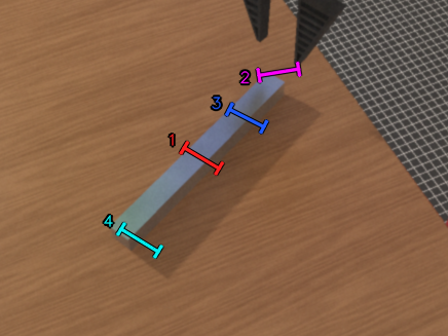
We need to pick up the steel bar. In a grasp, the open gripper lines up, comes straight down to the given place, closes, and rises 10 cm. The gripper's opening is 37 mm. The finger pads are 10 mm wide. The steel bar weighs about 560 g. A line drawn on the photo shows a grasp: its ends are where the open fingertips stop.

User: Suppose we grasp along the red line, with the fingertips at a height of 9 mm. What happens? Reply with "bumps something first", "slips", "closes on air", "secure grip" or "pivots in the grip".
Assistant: secure grip
